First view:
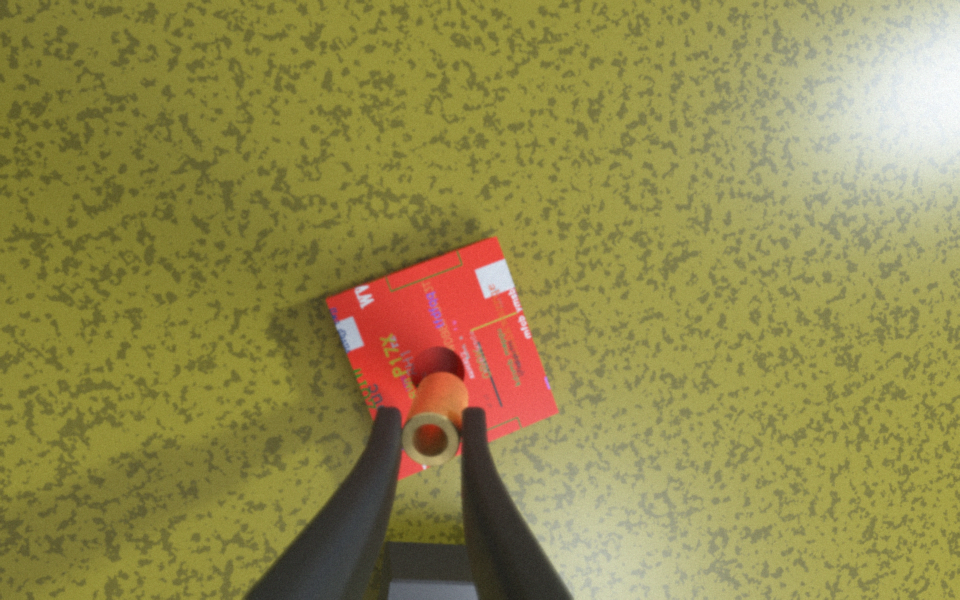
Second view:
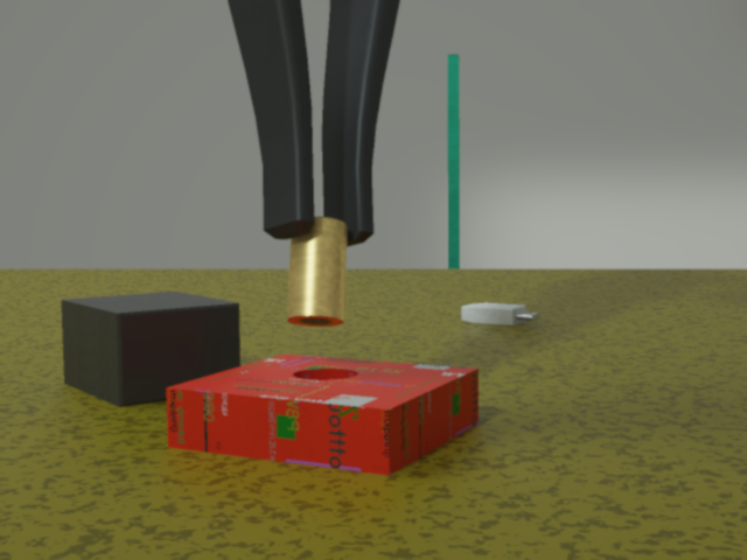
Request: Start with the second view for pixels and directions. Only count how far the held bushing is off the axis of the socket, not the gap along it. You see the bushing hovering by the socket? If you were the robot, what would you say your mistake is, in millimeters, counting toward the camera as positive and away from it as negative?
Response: -3.2 mm
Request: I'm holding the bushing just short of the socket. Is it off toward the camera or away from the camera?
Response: It's off away from the camera.
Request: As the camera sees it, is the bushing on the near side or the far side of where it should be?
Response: the far side
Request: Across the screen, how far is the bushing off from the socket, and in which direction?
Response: 2.2 mm to the left
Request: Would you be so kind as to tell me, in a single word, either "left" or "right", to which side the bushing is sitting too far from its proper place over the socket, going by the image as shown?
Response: left
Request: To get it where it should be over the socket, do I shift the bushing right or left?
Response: right
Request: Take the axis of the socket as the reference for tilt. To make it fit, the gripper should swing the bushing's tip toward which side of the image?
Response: Right
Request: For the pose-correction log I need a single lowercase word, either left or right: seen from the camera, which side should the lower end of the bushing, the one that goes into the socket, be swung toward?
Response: right
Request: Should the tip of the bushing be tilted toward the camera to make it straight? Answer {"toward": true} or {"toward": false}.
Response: {"toward": false}
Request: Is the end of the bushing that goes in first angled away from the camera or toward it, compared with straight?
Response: toward
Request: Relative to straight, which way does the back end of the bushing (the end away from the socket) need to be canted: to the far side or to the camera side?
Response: Camera side
